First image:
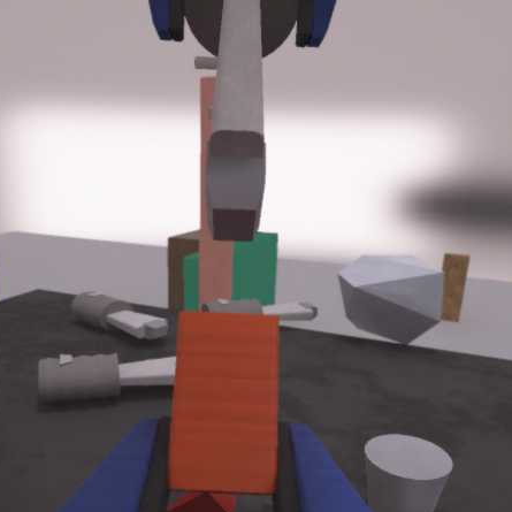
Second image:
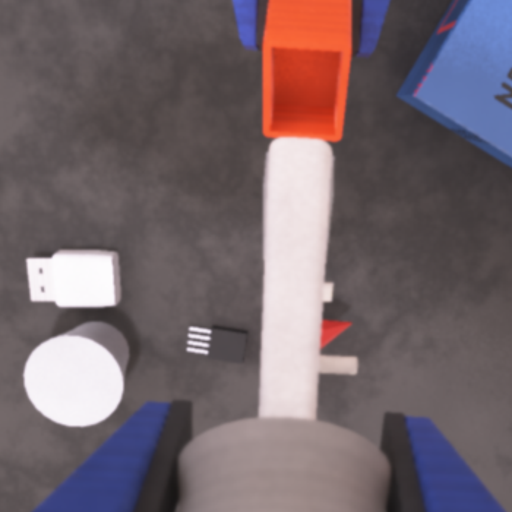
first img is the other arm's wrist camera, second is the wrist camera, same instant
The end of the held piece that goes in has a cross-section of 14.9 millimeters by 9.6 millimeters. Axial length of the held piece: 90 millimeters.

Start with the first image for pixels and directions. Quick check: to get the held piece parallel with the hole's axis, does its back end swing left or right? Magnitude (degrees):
right, 1°
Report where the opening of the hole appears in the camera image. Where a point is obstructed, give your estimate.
(228,333)
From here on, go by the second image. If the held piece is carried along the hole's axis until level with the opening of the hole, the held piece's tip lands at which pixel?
(303,97)
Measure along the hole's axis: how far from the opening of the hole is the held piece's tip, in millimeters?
19 mm
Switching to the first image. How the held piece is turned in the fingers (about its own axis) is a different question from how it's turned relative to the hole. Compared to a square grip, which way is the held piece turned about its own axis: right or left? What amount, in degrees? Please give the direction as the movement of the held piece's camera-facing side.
0°
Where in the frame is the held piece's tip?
(233,226)
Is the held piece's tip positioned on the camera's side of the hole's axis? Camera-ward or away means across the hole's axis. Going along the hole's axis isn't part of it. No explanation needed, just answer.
no
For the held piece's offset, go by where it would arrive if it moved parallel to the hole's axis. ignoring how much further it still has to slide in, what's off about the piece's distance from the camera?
it's too far
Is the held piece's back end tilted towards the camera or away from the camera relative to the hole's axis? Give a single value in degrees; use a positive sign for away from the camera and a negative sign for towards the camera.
0
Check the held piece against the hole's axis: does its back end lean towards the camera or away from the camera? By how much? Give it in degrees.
0°
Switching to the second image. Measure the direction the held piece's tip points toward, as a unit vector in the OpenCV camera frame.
[0.03, -0.80, 0.60]
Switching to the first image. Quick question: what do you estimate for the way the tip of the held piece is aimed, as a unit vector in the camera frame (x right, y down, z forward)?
[-0.03, 0.96, -0.29]
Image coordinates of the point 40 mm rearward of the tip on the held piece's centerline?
(240,39)
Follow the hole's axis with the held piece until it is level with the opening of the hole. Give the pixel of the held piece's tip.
(228,335)
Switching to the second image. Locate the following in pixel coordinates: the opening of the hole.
(304,93)
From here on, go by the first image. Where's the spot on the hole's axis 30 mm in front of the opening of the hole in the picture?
(235,168)
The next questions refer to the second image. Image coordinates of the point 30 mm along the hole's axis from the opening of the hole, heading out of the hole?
(296,221)
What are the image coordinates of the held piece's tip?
(299,174)
